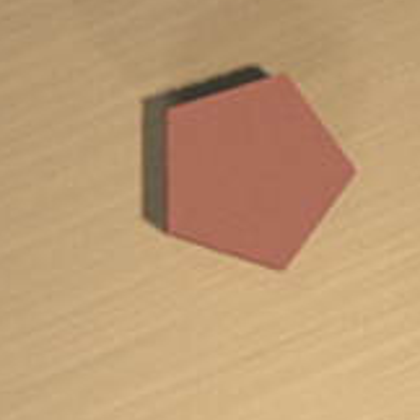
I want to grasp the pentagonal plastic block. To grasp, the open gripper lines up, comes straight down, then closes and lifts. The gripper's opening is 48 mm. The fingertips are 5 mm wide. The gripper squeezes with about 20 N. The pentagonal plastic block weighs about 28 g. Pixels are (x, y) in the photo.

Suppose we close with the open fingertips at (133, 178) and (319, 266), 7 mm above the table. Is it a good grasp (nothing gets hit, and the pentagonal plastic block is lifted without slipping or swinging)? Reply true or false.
true
